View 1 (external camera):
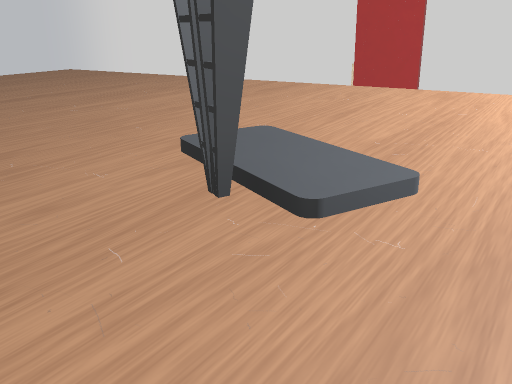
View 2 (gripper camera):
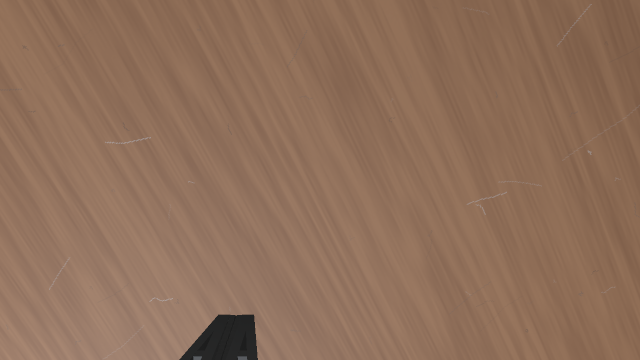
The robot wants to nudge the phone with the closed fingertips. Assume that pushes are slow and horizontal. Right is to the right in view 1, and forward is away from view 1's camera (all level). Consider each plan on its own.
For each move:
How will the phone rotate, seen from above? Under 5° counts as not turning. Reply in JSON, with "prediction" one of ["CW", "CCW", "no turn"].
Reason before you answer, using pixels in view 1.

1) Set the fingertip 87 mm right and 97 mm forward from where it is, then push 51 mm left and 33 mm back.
Center of mass: (281, 159)
Path: (354, 145) to (282, 158)
Looking along the push, its line passes 1 mm right of the center of mass.
That leaves almost no lever to turn it.
Answer: {"prediction": "no turn"}

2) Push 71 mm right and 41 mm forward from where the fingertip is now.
Center of mass: (281, 159)
Path: (218, 193) to (345, 168)
Looking along the push, its line passes 36 mm right of the center of mass.
Pushing on the right turns it counterclockwise.
Answer: {"prediction": "CCW"}

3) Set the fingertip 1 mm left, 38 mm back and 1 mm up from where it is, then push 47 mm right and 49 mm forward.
Center of mass: (281, 159)
Path: (209, 221) to (307, 184)
Looking along the push, its line passes 44 mm right of the center of mass.
Pushing on the right turns it counterclockwise.
Answer: {"prediction": "CCW"}
